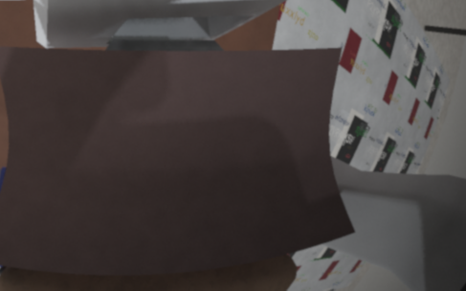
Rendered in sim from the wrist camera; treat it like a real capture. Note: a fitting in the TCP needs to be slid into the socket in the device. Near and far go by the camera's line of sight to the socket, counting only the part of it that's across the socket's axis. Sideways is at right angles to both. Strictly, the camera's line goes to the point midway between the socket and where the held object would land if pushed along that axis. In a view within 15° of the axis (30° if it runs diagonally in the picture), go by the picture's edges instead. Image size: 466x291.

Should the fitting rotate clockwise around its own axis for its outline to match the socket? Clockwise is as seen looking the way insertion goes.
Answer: Yes

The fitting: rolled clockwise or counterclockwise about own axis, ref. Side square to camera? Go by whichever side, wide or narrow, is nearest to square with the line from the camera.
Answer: Clockwise

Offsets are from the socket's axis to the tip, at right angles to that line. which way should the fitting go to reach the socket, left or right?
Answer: right

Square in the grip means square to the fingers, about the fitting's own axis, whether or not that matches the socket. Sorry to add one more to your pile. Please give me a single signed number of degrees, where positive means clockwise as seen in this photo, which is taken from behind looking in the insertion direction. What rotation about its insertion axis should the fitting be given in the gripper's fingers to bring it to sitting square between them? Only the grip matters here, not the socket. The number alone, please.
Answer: 7

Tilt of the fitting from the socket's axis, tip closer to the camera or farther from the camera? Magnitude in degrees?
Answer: Farther, 10°

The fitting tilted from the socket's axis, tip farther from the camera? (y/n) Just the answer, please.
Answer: Yes

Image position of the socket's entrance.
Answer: [177, 31]

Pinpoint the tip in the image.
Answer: [157, 53]

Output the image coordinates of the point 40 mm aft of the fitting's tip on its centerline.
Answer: [154, 242]

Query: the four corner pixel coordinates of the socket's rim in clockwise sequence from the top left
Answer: [129, 19], [253, 15], [210, 39], [108, 43]

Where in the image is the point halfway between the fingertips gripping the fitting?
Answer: [144, 187]

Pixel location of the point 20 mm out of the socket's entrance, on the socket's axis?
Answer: [185, 125]

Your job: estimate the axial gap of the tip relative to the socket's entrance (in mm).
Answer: 4 mm

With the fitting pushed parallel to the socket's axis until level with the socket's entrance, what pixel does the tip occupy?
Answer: [156, 35]

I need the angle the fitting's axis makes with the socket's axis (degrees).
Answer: 10°
